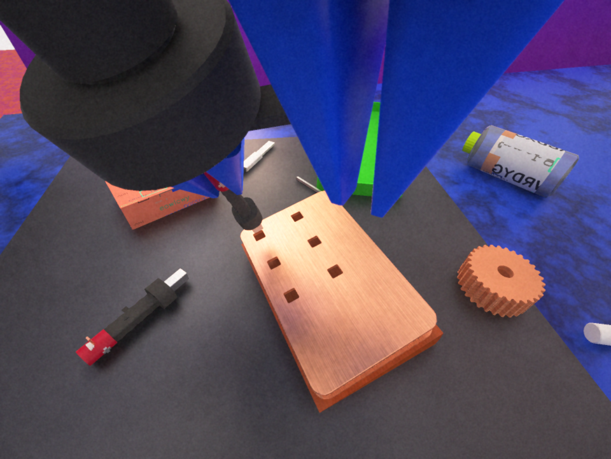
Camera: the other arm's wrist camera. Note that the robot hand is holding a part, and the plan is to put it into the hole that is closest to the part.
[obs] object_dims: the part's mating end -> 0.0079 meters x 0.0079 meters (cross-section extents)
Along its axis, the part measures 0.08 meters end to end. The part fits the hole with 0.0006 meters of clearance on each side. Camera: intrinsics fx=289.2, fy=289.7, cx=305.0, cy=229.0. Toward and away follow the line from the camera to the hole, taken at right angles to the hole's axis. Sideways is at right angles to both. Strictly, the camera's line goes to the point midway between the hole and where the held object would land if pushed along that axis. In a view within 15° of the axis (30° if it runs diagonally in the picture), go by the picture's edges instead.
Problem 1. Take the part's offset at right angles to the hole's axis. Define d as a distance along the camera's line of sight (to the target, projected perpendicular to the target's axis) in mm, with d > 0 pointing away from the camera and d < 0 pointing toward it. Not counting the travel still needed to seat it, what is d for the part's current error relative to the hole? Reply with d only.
-6.1
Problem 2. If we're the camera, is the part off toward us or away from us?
toward us
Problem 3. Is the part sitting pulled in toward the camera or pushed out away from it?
Pulled in toward the camera, 6.1 mm.
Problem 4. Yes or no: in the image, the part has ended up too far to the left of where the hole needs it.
No
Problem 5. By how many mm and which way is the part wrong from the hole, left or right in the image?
1.3 mm right
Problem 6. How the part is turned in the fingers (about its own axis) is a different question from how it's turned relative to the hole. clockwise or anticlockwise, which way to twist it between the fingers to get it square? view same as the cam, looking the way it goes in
clockwise
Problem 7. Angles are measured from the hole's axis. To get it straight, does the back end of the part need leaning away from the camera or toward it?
Away from the camera
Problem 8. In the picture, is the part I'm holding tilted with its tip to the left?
No
